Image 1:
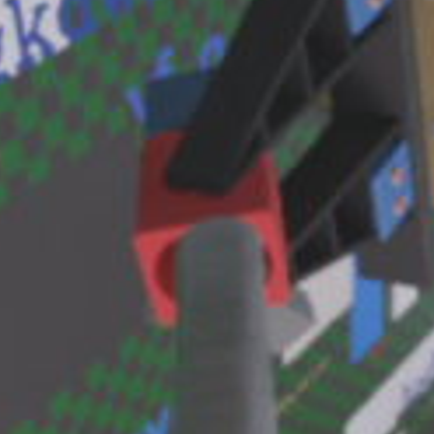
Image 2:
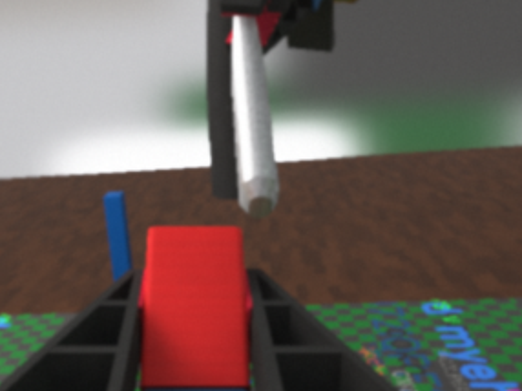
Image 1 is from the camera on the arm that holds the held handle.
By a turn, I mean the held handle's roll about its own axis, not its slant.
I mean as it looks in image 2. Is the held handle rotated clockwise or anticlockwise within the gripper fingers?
clockwise

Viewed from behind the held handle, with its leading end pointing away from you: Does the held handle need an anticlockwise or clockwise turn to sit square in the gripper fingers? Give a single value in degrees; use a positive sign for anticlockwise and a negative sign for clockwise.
-10

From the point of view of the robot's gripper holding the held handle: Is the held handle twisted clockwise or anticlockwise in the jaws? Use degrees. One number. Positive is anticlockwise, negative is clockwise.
10

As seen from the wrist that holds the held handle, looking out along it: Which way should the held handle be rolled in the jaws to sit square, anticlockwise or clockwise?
clockwise

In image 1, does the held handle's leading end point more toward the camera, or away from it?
away
